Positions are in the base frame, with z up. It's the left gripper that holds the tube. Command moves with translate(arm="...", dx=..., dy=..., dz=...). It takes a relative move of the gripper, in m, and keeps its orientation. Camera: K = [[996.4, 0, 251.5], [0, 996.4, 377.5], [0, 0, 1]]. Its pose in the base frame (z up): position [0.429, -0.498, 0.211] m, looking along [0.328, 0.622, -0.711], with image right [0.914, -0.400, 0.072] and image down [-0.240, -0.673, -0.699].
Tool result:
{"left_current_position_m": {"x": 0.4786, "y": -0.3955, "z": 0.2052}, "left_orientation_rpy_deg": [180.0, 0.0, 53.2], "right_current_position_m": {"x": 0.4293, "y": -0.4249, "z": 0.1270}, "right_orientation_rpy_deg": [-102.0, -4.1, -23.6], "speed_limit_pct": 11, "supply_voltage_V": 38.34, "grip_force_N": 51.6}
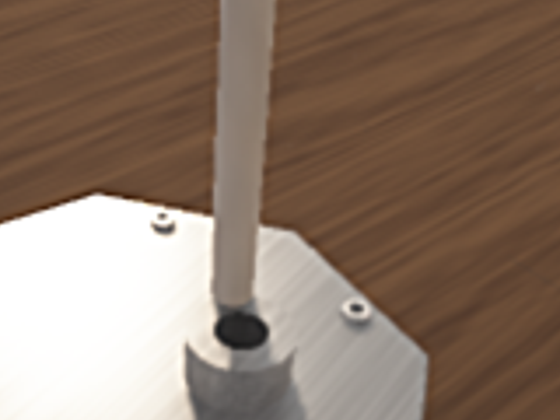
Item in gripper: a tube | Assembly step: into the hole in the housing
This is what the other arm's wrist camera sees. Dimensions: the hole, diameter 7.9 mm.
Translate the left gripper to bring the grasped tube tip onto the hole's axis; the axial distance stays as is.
translate(arm="left", dx=-0.0018, dy=-0.0077, dz=0.0000)
